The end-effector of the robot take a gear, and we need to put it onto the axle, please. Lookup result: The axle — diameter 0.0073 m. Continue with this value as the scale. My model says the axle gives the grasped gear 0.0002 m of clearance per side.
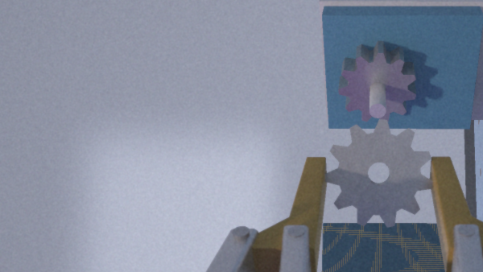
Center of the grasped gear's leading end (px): [378, 172]
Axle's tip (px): [377, 111]
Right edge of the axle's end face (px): [385, 110]
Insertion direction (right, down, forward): [0.00, -0.60, 0.80]
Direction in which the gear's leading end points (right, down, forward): [-0.01, -0.04, 1.00]
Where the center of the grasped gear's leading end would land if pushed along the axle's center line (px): [378, 105]
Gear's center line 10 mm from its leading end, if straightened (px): [378, 189]
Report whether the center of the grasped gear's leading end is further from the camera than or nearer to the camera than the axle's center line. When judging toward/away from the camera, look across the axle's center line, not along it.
Nearer
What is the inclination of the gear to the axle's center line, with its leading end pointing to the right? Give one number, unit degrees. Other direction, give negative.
-1
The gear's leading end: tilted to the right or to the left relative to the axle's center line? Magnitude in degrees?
1° left
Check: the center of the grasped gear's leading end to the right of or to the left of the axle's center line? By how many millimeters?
0.3 mm right
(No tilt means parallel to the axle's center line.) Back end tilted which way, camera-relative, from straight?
Toward the camera.
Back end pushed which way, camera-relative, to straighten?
Away from the camera.
